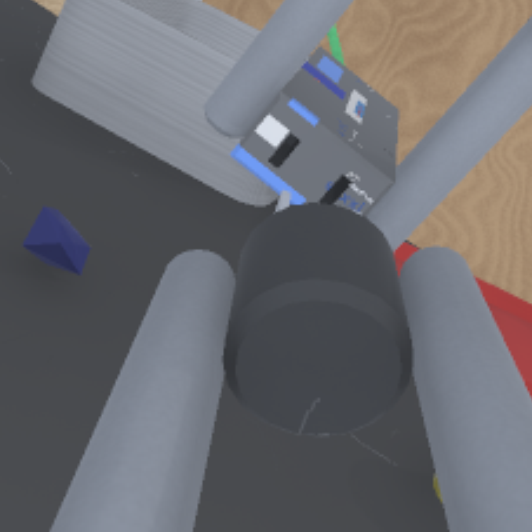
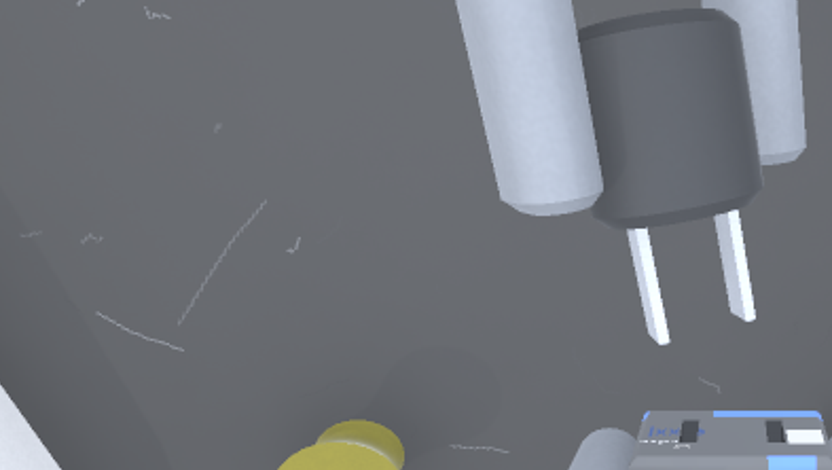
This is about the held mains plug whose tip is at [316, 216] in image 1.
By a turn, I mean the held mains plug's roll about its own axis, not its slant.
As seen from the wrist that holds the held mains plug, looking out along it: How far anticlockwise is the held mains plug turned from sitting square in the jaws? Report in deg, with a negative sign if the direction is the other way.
-18
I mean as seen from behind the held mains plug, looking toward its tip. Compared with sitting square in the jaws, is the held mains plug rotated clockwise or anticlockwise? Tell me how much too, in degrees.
18 deg clockwise
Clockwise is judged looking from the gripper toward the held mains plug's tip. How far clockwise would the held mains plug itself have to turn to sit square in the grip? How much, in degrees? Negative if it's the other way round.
-18
